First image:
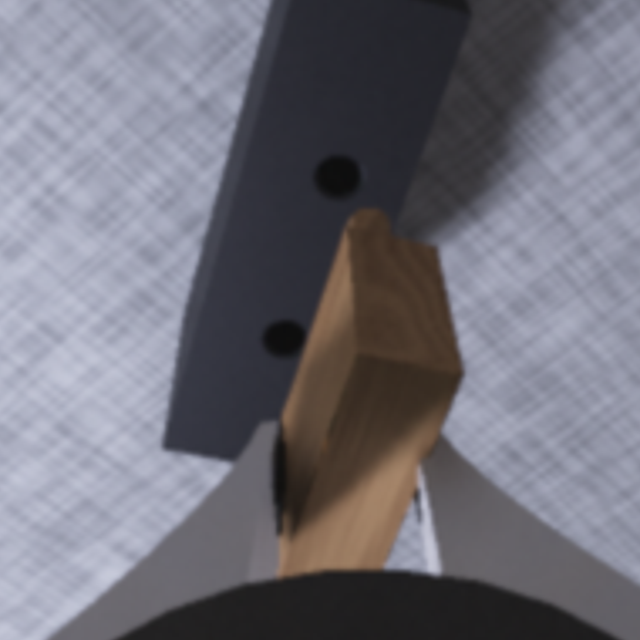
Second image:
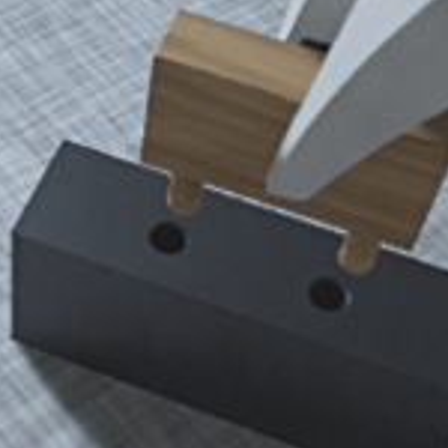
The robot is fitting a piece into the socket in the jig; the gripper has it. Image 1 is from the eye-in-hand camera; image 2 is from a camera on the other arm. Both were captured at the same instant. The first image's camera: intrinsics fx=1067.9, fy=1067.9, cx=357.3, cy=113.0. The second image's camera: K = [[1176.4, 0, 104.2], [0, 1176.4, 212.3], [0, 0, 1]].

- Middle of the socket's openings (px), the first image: (312, 261)
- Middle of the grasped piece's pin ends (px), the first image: (337, 313)
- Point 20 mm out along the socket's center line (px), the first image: (313, 333)
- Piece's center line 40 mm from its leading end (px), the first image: (348, 508)
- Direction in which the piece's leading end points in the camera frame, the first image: [-0.05, -0.44, 0.90]
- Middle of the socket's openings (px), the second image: (248, 265)
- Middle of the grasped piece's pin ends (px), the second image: (268, 232)
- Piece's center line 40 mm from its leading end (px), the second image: (308, 87)
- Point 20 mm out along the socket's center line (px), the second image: (264, 205)
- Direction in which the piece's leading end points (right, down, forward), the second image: [-0.06, 0.61, 0.79]
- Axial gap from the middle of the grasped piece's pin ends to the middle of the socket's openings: 16.8 mm
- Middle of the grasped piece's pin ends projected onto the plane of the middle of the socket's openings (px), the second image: (253, 282)
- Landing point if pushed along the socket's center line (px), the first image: (334, 255)
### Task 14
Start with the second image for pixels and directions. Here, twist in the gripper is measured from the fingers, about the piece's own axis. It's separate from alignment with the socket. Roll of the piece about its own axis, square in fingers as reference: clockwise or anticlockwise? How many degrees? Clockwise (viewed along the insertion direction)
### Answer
Clockwise, 20.7 degrees
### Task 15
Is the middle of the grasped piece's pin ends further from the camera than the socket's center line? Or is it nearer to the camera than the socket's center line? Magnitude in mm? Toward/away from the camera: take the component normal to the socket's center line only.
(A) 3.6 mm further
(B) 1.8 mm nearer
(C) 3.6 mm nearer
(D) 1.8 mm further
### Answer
C
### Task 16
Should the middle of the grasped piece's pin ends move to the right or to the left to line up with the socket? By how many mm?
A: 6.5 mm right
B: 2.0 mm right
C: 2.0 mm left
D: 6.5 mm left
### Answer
C
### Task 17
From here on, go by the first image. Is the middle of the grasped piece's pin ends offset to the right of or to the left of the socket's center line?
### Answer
Right
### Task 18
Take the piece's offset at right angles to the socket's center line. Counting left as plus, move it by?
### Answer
3.9 mm
